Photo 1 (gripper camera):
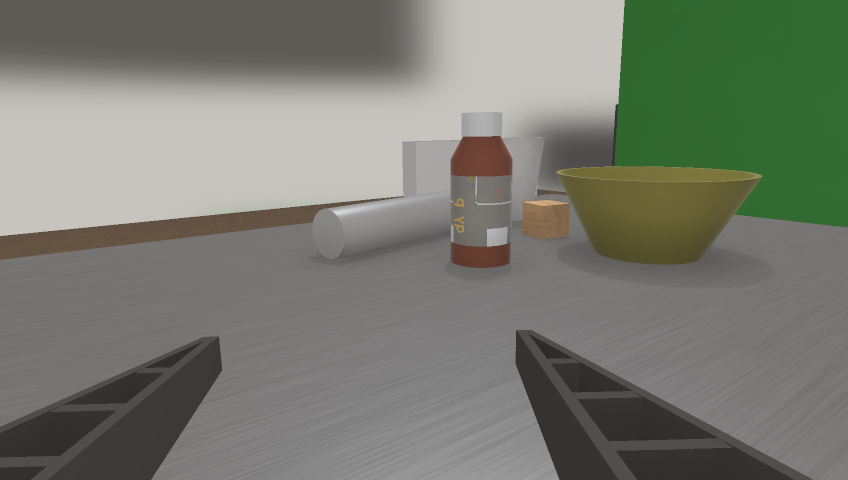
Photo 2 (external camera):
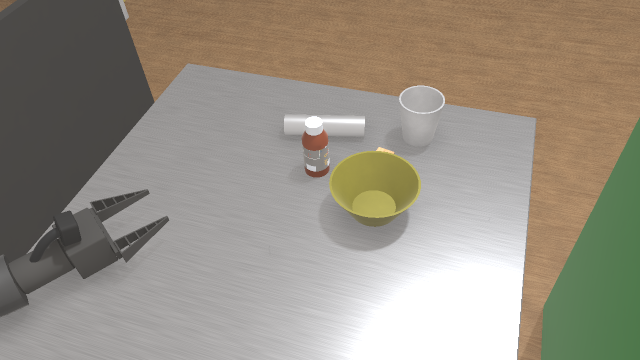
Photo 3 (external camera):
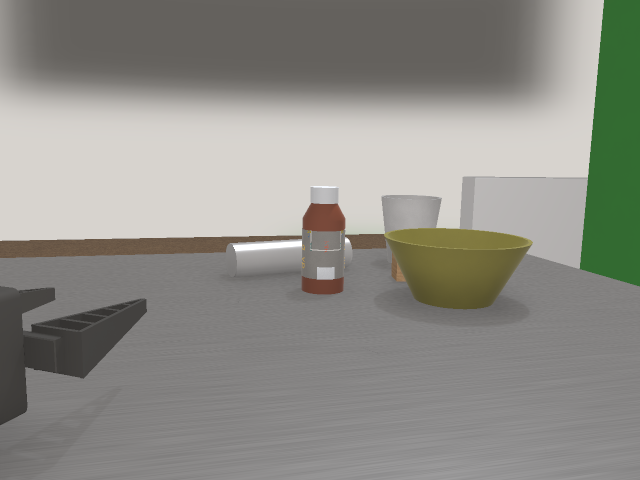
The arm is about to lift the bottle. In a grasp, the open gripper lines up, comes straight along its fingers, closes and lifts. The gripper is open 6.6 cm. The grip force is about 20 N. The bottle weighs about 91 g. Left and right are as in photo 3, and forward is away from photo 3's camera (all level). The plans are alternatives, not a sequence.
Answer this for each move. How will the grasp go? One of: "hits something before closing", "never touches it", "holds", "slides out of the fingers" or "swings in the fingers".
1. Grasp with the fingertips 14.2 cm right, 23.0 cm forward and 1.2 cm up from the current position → holds
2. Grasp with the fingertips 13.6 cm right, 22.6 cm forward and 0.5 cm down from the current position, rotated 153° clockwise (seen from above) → hits something before closing
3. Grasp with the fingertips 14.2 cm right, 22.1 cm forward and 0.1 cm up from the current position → holds
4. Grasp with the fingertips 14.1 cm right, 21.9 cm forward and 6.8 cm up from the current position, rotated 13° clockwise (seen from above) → never touches it
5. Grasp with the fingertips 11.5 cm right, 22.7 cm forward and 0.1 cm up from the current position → hits something before closing
